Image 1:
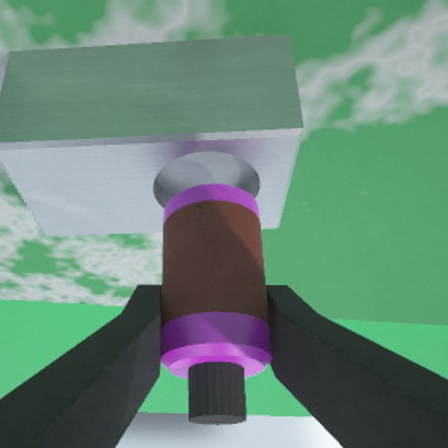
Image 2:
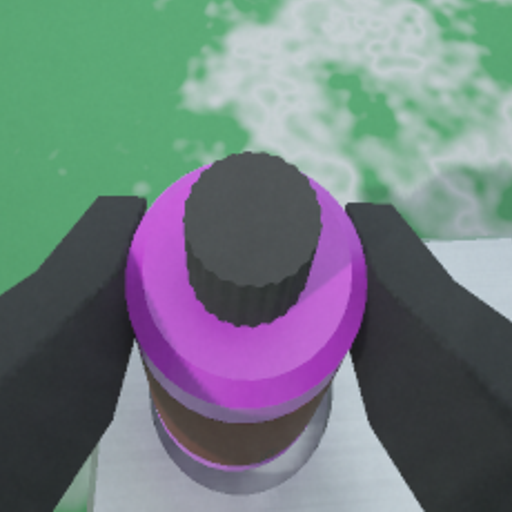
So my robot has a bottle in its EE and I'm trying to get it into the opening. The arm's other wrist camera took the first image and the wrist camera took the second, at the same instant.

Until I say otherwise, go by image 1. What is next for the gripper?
It's lined up and straight, so push it straight in.
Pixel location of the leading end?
[210, 209]
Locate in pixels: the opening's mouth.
[206, 189]
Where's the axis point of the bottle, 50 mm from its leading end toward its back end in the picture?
[216, 384]
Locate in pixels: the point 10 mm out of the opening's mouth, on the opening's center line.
[207, 218]
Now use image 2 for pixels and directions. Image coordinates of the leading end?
[236, 369]
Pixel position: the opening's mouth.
[242, 379]
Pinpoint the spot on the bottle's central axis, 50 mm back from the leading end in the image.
[249, 248]
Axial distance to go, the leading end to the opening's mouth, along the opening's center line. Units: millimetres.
6.8 mm
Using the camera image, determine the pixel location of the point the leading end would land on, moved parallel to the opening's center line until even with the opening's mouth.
[235, 379]
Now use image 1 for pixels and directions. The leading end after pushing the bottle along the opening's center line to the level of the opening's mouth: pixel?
[209, 189]
